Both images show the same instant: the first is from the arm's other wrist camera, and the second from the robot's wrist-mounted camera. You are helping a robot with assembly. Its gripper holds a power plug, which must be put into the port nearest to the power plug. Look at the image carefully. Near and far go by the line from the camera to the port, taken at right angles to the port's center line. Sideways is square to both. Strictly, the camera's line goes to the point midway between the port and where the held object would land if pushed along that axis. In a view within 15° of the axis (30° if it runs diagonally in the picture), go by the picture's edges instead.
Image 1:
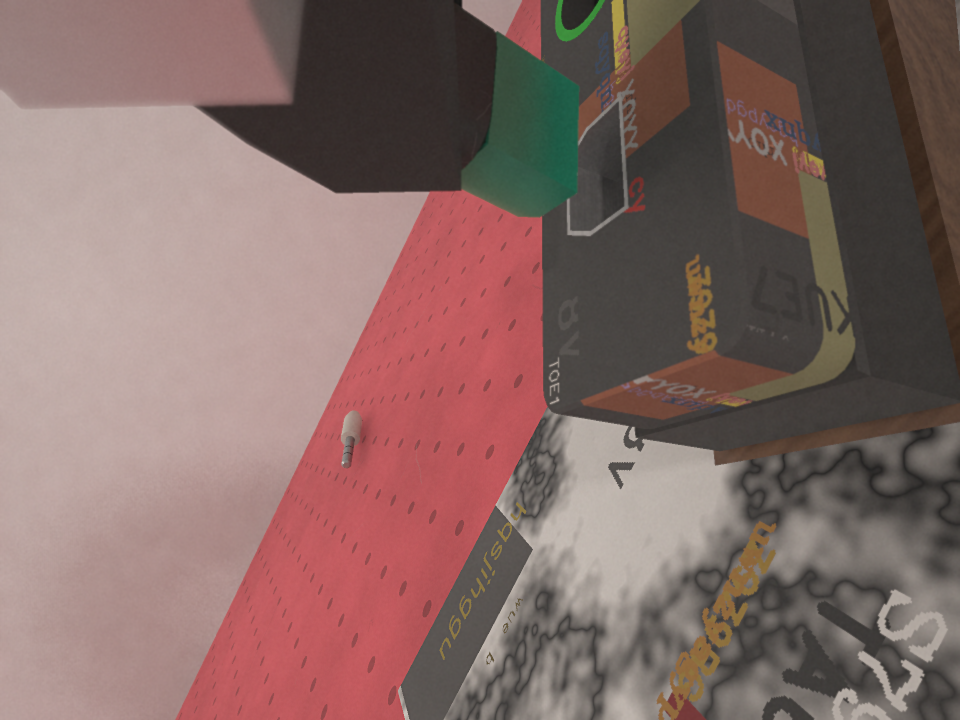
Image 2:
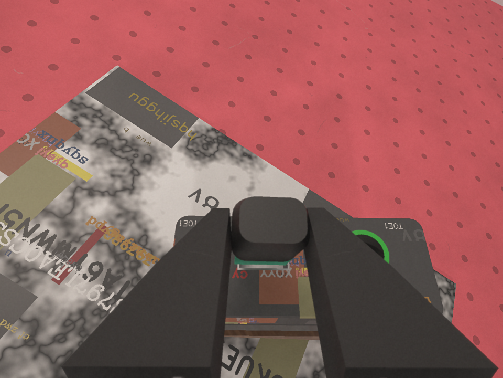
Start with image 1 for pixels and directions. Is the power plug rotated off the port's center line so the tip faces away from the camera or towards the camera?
Away
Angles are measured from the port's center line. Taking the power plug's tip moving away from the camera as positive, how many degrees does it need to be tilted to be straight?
-4°
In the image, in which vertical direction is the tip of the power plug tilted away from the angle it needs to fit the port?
Down
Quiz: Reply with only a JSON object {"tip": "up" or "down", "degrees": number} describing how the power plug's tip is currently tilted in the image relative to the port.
{"tip": "down", "degrees": 7}
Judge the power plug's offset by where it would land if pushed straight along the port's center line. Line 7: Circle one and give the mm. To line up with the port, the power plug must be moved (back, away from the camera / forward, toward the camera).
Back, away from the camera, 2 mm
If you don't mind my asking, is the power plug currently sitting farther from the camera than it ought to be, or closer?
closer
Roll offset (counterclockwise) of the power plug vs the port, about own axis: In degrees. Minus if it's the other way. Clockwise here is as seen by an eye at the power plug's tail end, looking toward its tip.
0
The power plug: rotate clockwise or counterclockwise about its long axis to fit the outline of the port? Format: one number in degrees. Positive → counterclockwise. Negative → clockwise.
0
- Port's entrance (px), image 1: (594, 175)
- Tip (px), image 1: (548, 161)
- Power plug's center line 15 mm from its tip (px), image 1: (474, 119)
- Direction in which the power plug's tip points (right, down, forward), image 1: [0.81, 0.26, 0.52]
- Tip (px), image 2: (259, 247)
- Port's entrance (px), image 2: (263, 251)
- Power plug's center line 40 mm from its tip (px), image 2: (272, 221)
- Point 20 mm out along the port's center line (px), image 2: (266, 235)
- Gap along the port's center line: 11 mm
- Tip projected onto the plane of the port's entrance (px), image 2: (258, 254)
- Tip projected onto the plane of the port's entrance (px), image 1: (599, 180)
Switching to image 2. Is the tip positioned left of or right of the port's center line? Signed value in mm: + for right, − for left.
-2
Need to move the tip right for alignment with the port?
Yes
